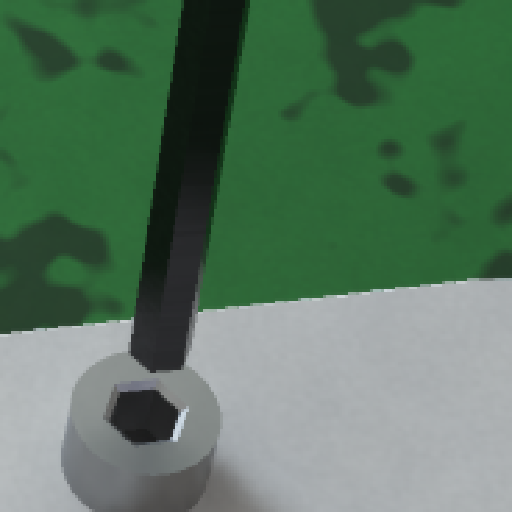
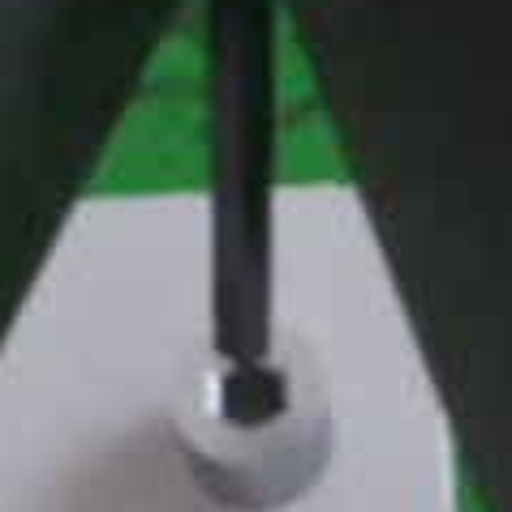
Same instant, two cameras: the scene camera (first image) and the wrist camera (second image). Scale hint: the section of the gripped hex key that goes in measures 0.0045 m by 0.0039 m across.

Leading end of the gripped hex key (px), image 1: (159, 353)
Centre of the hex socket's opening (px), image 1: (145, 412)
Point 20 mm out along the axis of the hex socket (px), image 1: (184, 236)
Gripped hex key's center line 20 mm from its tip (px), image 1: (193, 145)
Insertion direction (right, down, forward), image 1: [-0.03, 0.68, 0.73]
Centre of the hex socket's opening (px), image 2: (249, 390)
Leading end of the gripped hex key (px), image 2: (242, 340)
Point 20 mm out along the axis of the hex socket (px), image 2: (214, 222)
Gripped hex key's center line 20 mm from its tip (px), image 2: (242, 163)
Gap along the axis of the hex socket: 7 mm
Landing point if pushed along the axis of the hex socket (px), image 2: (253, 392)
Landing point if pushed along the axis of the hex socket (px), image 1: (147, 408)

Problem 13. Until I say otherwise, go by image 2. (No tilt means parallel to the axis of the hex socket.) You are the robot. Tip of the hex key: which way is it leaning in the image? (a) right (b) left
b

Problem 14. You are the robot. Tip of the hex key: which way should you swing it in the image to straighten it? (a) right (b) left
a

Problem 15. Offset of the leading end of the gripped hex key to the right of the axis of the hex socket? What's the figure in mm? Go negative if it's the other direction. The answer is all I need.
0

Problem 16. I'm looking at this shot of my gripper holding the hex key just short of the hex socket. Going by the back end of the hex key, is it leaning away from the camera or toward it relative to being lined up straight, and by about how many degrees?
Toward the camera, 1.7°

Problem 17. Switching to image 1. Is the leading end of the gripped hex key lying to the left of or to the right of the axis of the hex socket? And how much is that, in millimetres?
0 mm
